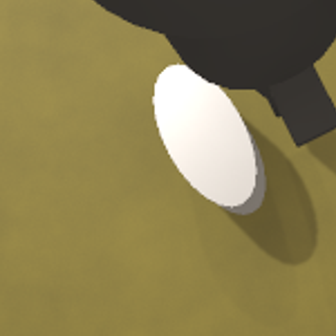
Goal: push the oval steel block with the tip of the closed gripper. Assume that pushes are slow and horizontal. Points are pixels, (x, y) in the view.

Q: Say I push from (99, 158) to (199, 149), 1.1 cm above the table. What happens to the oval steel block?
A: It slides along with almost no turn.
